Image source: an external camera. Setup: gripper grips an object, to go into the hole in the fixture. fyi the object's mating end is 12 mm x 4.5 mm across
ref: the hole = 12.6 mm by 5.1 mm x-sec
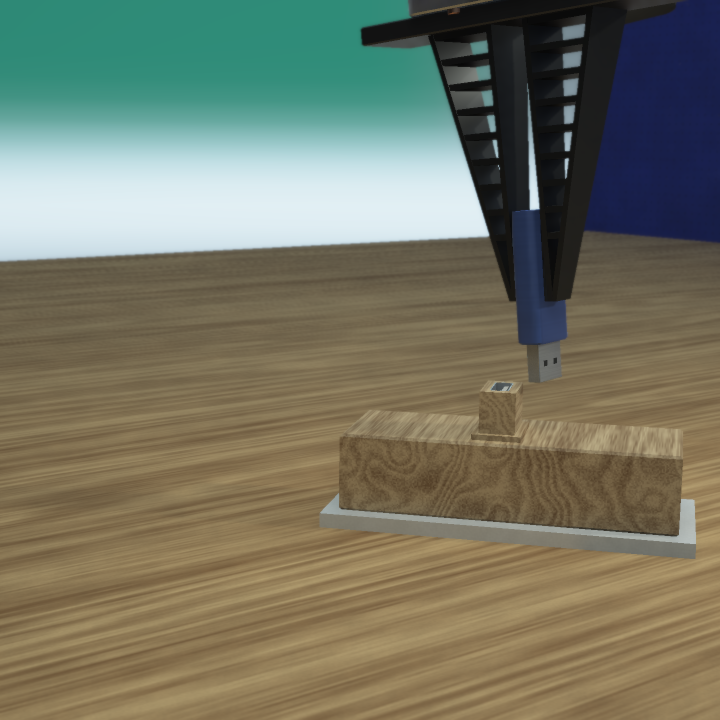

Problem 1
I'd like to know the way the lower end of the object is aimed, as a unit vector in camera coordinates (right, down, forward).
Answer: [0.07, 0.99, 0.13]

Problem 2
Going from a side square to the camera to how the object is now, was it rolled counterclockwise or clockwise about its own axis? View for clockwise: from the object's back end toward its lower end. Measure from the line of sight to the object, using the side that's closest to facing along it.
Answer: Clockwise

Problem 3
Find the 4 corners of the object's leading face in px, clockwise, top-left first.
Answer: [528, 382], [550, 376], [562, 377], [540, 383]

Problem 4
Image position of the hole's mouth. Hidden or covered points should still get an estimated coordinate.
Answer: [501, 386]

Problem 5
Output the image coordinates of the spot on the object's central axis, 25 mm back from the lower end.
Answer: [540, 299]

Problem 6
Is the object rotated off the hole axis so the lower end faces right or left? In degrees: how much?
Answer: 5° right

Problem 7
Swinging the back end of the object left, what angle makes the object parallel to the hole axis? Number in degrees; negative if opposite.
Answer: -5

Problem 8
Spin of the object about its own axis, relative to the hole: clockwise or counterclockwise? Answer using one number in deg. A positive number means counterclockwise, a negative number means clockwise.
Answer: -28

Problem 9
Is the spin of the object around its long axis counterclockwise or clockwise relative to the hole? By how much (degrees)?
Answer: 28° clockwise

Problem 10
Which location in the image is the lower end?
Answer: [545, 379]

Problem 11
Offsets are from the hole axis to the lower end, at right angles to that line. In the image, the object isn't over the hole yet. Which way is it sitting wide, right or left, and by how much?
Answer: Right, 13.3 mm

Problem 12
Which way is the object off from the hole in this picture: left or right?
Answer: right

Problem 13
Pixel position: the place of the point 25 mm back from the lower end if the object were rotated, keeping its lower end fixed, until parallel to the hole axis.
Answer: [548, 299]

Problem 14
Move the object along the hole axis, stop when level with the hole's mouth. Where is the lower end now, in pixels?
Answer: [545, 386]
